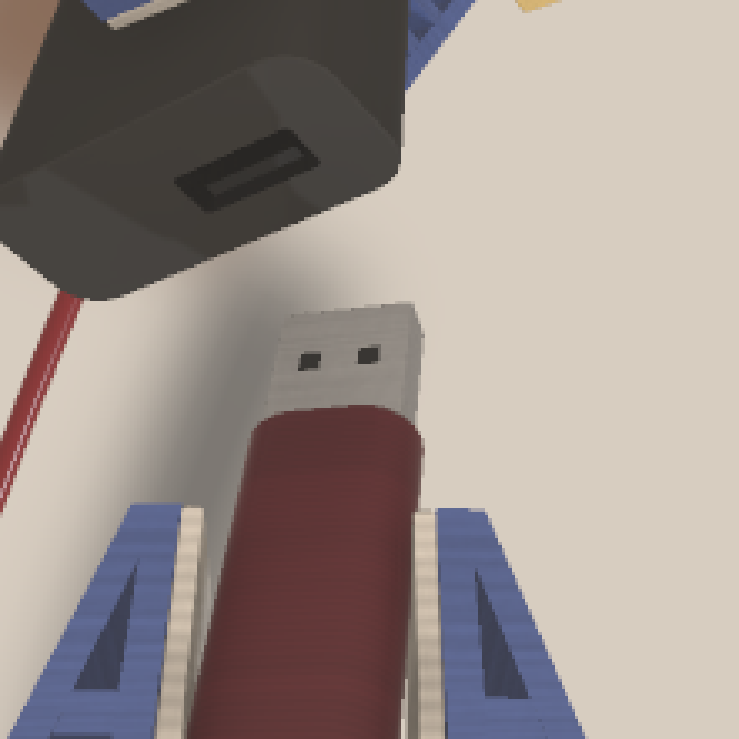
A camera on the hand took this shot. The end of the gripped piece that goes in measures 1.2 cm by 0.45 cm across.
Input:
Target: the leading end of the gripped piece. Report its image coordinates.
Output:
(354, 324)
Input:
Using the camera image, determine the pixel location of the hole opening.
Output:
(246, 172)
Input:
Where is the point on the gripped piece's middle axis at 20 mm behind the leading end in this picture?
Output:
(323, 528)
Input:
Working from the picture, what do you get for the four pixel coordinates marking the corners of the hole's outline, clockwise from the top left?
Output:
(170, 180), (287, 126), (323, 163), (207, 214)
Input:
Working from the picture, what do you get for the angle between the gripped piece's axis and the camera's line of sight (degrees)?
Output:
49 degrees
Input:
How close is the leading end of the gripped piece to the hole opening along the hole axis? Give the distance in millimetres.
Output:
3 mm
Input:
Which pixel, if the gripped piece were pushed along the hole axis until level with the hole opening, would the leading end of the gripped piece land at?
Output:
(356, 293)
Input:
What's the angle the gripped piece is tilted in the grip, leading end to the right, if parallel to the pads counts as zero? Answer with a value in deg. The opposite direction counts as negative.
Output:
7
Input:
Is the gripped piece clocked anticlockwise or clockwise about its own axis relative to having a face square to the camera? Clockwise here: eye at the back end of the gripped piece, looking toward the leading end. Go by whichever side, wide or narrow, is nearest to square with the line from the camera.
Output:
anticlockwise
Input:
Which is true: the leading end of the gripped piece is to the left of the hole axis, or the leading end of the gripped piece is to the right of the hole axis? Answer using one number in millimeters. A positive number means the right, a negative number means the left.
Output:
11
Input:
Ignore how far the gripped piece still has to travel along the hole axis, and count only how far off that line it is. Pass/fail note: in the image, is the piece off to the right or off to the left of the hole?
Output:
Off to the right
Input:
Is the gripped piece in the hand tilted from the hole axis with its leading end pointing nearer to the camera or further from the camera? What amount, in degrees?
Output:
further, 5 degrees
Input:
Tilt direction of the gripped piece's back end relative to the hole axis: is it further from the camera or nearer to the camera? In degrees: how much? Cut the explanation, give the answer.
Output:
nearer, 5 degrees
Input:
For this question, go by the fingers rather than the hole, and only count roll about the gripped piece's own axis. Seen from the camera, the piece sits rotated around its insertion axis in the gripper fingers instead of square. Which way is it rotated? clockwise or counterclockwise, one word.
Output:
counterclockwise
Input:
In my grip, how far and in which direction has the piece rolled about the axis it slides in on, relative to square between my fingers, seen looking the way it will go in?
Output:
18° counterclockwise
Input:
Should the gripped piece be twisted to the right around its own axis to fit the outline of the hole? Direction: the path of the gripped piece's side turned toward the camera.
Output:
no
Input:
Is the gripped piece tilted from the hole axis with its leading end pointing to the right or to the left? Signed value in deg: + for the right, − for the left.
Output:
3
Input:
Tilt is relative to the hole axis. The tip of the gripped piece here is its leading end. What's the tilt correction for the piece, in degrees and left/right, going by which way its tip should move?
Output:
3° left
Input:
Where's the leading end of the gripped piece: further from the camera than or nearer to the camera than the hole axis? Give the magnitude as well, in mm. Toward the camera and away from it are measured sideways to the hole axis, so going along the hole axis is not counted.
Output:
further, 14 mm
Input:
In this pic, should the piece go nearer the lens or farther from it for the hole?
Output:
Nearer
